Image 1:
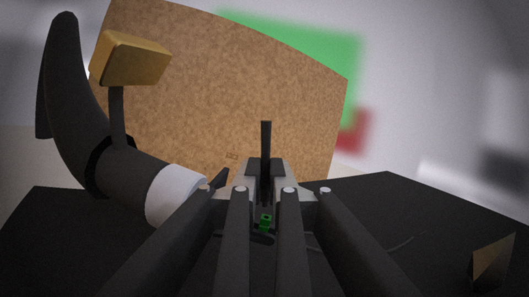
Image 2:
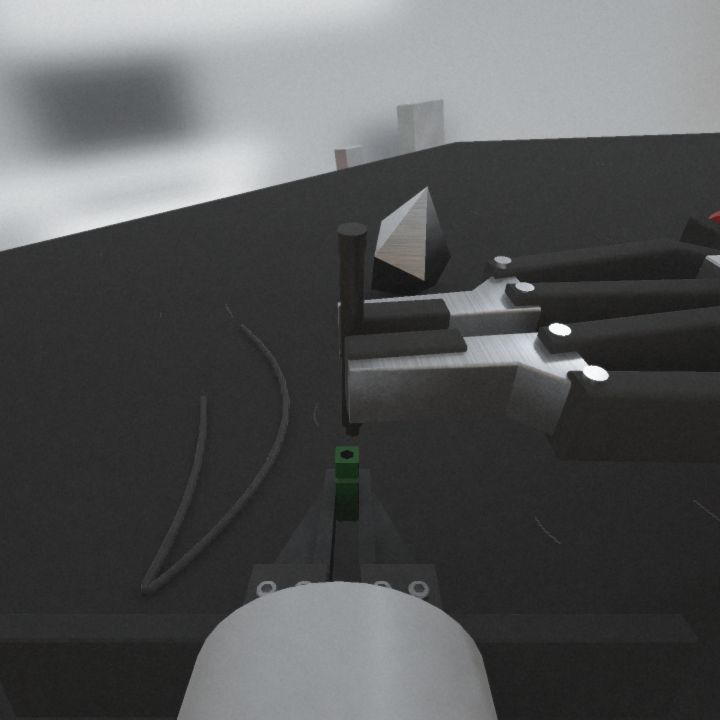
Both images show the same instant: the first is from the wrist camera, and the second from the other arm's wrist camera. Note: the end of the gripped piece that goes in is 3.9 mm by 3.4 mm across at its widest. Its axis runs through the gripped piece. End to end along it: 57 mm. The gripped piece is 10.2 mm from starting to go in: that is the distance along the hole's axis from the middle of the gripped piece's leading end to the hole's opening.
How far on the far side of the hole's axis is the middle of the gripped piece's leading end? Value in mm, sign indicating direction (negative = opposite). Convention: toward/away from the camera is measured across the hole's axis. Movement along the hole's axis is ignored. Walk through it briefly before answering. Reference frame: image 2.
Image 2: leading end at (352, 432), hole at (347, 454)
Image 1: leading end at (264, 205), hole at (266, 217)
Let g be the gap along the axis, d the offset away from image 2's camera, and s the offset to the right in image 2
s ≈ 1.7 mm
In image 2 it looks 5.9 mm out along the axis: 0.77 g + 0.64 d - 0.01 s = 5.9
In image 1 it looks -3.0 mm across the axis (right is positive): 1.0 d + 0.03 s = -3.0
Solving: g = 10.2 mm, d = -3.1 mm
Answer: -3.1
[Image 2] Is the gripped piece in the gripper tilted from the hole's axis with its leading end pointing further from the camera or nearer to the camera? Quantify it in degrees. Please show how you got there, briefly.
If it were straight, the gripped piece would be seen about 53° from end-on
It's seen about 44° from end-on
Its tail end leans 53 - 44 = 9° nearer to the camera, so its leading end points further from the camera
Answer: Further, 9°
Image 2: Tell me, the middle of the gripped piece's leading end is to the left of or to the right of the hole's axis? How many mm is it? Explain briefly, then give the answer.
Leading end at (352, 432), hole at (347, 454)
Gap along the axis ≈ 10.2 mm
Pushed straight in, it lands at (353, 461)
Its miss has a component of 6.0 px to the right
Scale that way ≈ 3.56 px/mm
Offset = 6.0 / 3.56 = 1.7 mm
Answer: Right, 1.7 mm
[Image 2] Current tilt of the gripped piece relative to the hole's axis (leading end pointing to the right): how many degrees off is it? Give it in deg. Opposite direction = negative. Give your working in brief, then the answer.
Leading end at (352, 432)
50 mm back along its center line: (352, 260)
If it were straight, that would be at (351, 247)
The difference has a component of 0.6 px to the right
At about 4.74 px/mm, that's 0.6 / 4.74 = 0.1 mm
Its tail end leans asin(0.1 / 50) = 0° that way
Answer: 0
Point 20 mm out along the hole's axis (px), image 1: (271, 193)
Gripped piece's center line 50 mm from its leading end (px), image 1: (266, 132)
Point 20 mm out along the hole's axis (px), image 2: (346, 395)
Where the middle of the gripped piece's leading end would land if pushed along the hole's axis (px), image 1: (261, 217)
